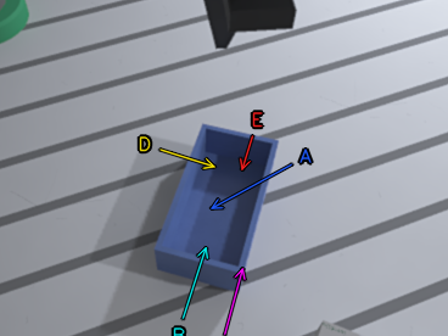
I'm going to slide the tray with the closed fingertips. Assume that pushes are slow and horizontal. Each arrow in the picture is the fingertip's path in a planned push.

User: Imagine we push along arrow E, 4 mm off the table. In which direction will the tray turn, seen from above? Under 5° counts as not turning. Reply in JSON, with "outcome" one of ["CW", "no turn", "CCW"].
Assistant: {"outcome": "no turn"}
